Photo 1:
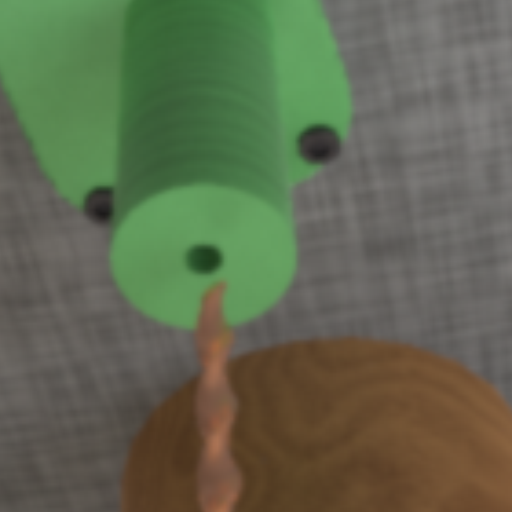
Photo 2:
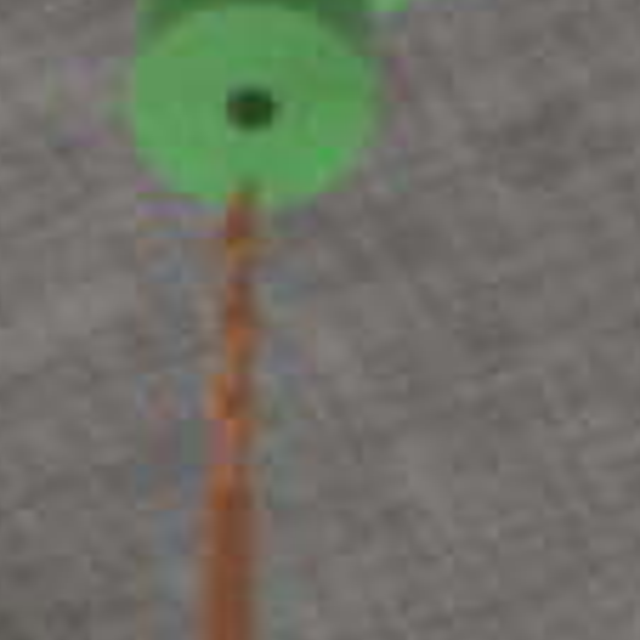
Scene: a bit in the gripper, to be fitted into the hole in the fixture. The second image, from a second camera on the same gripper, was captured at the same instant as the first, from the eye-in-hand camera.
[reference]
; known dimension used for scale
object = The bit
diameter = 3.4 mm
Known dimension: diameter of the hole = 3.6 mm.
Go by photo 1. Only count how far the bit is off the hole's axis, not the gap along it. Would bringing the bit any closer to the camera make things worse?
Yes

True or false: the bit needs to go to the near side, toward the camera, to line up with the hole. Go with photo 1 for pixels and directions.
False

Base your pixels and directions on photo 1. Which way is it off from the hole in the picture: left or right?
Right
